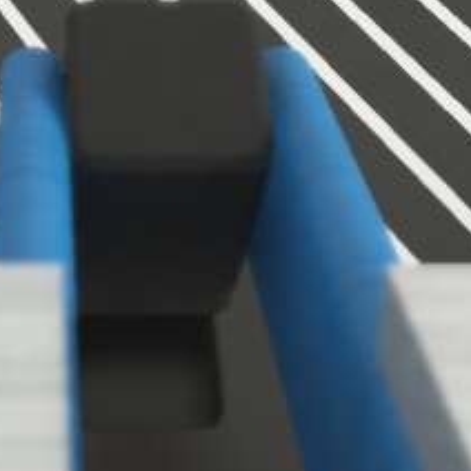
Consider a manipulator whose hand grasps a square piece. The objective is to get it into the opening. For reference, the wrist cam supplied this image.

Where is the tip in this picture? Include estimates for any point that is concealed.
(144, 237)

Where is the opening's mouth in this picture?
(143, 352)

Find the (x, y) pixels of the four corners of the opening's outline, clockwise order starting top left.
(69, 286), (209, 283), (225, 425), (72, 427)

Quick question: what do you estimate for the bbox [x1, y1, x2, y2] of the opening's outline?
[69, 283, 225, 427]

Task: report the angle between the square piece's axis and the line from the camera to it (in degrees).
26

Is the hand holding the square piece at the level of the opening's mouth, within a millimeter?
No

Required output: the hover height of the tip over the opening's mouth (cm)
2.45

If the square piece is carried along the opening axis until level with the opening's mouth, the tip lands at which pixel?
(138, 353)

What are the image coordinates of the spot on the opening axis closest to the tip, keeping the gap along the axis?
(150, 237)

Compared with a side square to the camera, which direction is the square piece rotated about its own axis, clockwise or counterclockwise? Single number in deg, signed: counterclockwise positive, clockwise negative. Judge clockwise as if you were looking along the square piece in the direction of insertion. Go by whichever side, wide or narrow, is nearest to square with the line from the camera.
11

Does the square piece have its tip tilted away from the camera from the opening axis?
Yes

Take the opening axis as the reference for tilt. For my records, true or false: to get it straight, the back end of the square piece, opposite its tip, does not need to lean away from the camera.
False

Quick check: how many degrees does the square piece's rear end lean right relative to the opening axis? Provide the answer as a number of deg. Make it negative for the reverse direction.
2

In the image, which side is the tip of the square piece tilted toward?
Left

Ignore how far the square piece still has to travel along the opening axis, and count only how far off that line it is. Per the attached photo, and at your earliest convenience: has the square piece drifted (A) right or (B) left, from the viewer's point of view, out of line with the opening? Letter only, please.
B

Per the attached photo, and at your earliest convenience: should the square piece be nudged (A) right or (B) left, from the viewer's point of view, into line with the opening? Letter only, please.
A

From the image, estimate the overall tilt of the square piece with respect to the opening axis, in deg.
5

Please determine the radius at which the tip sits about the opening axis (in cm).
0.07
